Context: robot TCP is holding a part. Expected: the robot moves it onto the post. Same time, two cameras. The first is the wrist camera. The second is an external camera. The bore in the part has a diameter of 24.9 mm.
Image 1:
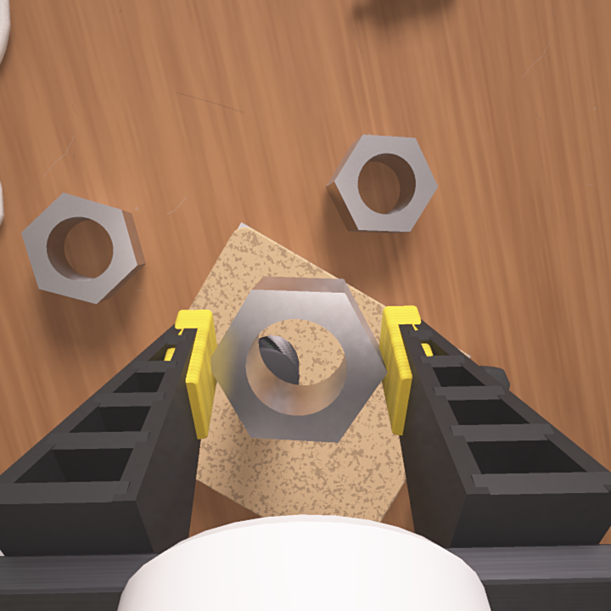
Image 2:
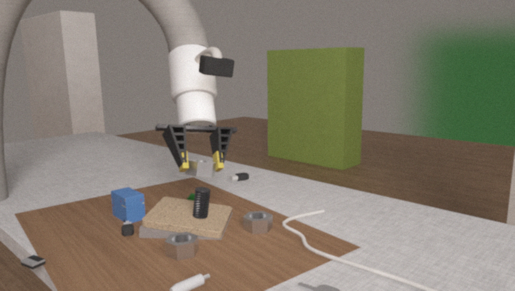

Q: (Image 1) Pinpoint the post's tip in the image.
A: (265, 382)
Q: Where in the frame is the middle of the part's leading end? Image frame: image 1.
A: (301, 344)
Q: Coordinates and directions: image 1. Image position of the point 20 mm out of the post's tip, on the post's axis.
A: (261, 395)
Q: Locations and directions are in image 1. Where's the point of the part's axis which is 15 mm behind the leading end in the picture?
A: (297, 361)
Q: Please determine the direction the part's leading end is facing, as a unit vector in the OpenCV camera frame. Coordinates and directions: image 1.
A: [0.08, -0.21, 0.97]
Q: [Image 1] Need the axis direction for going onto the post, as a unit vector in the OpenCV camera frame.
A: [-0.01, -0.04, 1.00]
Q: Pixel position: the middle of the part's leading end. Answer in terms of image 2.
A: (199, 175)
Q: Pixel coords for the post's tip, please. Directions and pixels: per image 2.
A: (202, 189)
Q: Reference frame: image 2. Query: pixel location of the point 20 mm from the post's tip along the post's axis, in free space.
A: (204, 176)
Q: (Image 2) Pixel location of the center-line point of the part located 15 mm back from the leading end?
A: (201, 165)
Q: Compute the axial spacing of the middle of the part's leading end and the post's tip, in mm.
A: 27.1
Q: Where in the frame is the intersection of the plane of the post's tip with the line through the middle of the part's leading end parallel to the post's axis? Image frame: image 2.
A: (198, 193)
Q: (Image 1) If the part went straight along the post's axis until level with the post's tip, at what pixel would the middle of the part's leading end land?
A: (300, 334)
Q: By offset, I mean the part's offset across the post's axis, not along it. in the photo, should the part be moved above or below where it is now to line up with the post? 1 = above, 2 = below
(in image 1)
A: 2
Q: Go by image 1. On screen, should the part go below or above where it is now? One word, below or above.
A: below
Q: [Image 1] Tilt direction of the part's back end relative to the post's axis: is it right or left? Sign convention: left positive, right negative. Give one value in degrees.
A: 4.8
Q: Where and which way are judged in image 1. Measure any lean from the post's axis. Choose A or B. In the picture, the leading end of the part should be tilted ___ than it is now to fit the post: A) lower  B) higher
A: A
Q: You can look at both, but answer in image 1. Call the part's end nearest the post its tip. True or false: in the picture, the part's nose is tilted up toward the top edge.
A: True
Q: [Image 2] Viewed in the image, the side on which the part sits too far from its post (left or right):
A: Left
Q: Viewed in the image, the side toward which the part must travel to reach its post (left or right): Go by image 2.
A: Right
